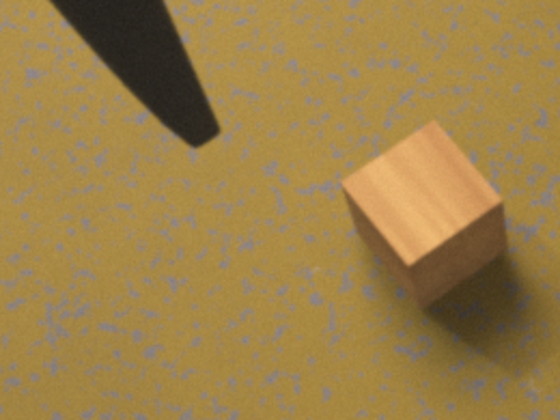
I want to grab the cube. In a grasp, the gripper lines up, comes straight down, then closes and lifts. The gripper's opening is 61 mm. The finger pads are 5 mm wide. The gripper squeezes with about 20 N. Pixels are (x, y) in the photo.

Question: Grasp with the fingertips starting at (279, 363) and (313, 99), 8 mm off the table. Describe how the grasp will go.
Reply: The fingers miss it, and close on air.
